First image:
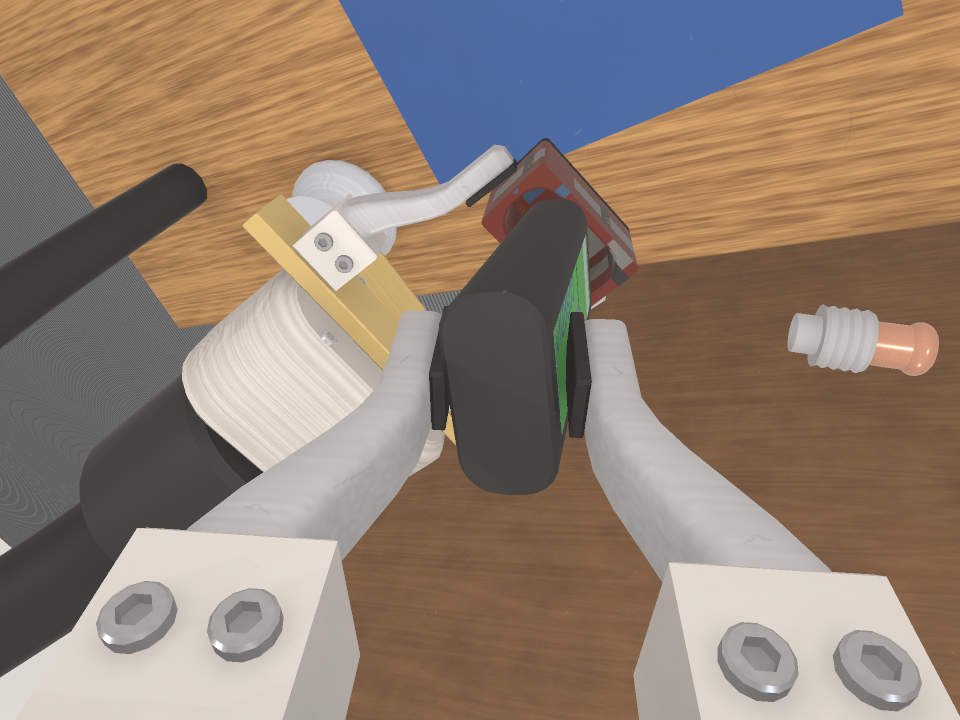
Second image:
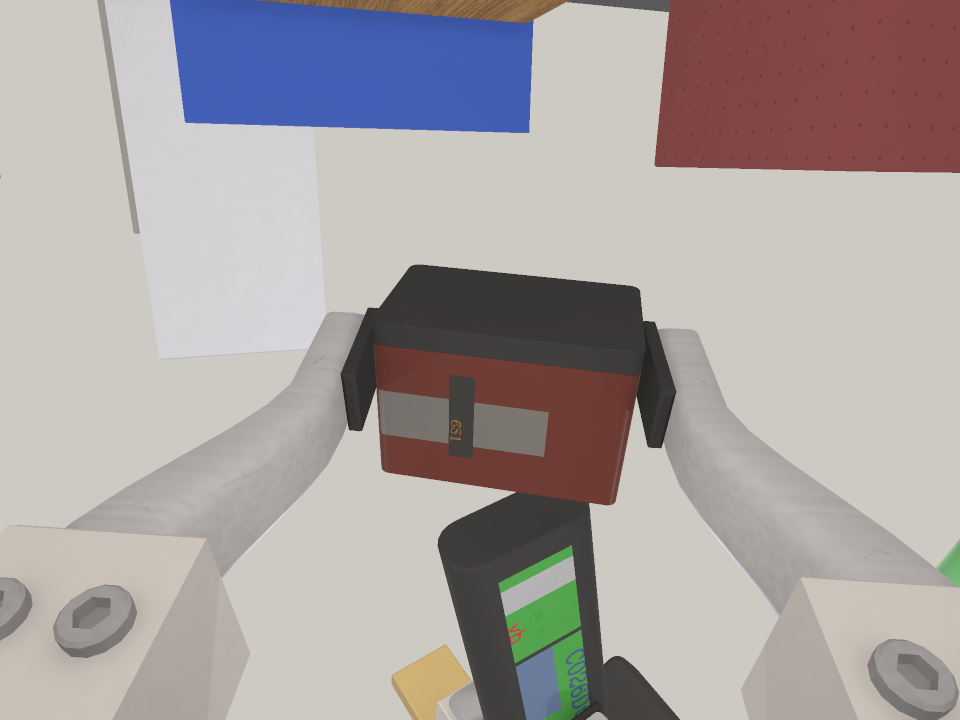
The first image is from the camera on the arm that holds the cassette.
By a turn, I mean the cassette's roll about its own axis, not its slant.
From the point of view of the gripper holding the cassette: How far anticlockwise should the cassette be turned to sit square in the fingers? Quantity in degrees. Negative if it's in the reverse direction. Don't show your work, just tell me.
-9

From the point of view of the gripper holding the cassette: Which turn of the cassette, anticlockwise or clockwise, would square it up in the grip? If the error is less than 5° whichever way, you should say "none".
Clockwise
